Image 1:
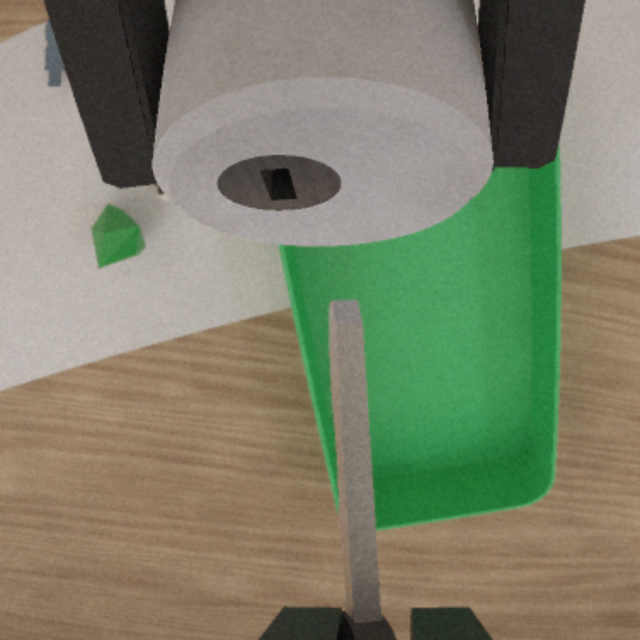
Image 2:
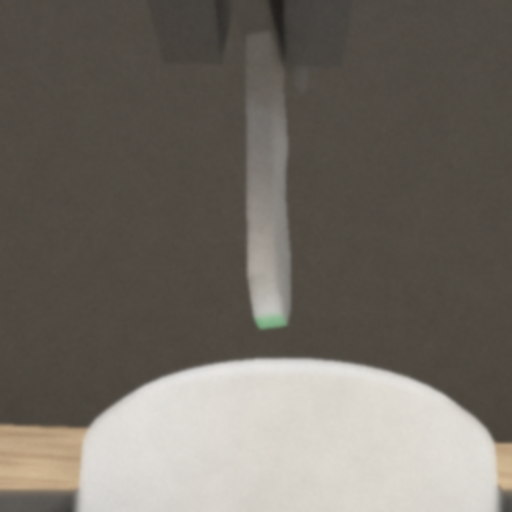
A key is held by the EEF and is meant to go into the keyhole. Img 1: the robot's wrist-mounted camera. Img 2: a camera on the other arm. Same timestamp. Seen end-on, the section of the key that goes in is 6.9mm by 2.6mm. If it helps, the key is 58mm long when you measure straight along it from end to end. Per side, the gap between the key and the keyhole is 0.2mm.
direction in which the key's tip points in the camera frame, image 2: [0.03, 0.92, -0.40]
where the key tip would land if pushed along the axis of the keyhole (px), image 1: [341, 191]
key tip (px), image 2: [270, 321]
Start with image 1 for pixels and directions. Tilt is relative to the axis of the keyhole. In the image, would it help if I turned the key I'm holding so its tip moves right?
Yes
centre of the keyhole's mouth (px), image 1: [279, 184]
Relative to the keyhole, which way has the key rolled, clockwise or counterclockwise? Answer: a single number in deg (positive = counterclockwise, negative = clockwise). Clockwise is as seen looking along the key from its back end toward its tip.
-11
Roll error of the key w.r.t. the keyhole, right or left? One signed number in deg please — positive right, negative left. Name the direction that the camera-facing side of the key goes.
11
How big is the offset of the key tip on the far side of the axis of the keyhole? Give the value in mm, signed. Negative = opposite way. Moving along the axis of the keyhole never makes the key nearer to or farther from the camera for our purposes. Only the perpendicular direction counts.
1.7
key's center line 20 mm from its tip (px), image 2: [267, 145]
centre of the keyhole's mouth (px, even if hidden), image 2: [338, 433]
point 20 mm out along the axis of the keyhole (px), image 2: [338, 239]
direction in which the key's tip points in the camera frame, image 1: [-0.06, -0.99, 0.08]
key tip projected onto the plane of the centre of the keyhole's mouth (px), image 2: [268, 444]
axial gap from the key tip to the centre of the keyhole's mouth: 12.6 mm
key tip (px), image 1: [343, 303]
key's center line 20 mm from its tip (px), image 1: [354, 502]
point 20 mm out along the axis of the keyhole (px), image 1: [277, 372]
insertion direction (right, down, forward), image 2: [0.00, 0.92, -0.40]
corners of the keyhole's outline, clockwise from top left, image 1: [259, 169], [288, 167], [297, 198], [271, 200]
